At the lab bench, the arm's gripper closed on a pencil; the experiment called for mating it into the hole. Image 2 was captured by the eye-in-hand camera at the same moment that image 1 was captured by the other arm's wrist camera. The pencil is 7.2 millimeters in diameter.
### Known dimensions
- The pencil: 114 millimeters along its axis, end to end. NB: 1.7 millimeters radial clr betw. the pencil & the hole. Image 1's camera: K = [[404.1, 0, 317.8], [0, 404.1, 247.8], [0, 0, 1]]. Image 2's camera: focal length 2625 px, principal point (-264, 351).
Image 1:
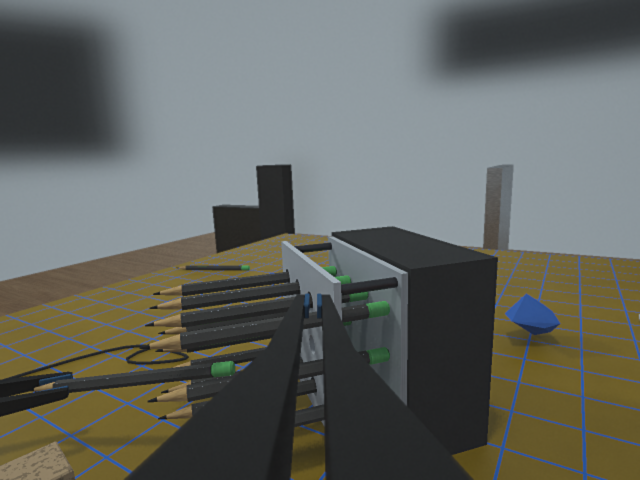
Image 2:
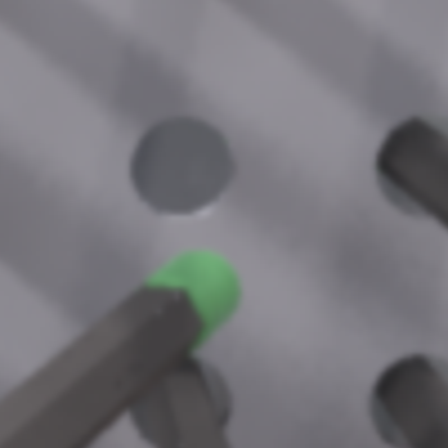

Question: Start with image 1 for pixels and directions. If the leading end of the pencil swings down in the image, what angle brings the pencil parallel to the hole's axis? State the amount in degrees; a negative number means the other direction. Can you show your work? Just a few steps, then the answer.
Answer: Leading end at (234, 367)
50 mm back along its center line: (141, 378)
If it were straight, that would be at (128, 387)
The difference has a component of 7.1 px up in the image
At about 2.06 px/mm, that's 7.1 / 2.06 = 3.4 mm
Its rear end leans asin(3.4 / 50) = 4° that way, so its leading end points down in the image
Answer: -4
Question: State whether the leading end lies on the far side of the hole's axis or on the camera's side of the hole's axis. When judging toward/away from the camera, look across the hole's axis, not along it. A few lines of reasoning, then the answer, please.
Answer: Leading end at (234, 367), hole at (312, 344)
Gap along the axis ≈ 42.3 mm
Pushed straight in, it lands at (312, 353)
Its miss has a component of 1.4 px away from the camera
Scale that way ≈ 0.45 px/mm
Offset = 1.4 / 0.45 = 3.1 mm
Answer: Far side
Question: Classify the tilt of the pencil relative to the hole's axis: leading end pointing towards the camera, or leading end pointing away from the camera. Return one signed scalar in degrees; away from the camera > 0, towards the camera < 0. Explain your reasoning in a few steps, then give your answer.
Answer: If it were straight, the pencil would be seen about 87° from end-on
It's seen about 108° from end-on
Its rear end leans 108 - 87 = 21° away from the camera, so its leading end points towards the camera
Answer: -21
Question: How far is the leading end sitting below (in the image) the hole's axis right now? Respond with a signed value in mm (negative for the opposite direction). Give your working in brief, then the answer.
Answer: Leading end at (234, 367), hole at (312, 344)
Gap along the axis ≈ 42.3 mm
Pushed straight in, it lands at (312, 353)
Its miss has a component of 8.6 px down in the image
Scale that way ≈ 1.89 px/mm
Offset = 8.6 / 1.89 = 4.6 mm
Answer: 4.6
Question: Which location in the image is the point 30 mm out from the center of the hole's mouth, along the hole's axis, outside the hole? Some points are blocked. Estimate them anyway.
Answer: (257, 354)
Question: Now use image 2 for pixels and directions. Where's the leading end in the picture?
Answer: (204, 286)
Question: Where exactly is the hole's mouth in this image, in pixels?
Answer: (182, 168)
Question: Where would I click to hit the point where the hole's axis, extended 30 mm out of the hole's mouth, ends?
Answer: (203, 206)
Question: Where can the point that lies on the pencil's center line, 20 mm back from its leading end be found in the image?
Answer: (132, 348)
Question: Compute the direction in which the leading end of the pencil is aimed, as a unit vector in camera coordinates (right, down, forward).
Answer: [0.44, -0.27, 0.85]
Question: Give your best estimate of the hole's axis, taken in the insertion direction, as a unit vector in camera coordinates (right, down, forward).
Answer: [0.10, -0.18, 0.98]
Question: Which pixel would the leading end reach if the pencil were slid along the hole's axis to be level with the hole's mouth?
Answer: (175, 221)
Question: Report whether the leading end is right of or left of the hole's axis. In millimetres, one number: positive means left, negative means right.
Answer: 0.6
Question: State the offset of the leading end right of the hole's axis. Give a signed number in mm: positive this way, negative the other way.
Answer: -0.6
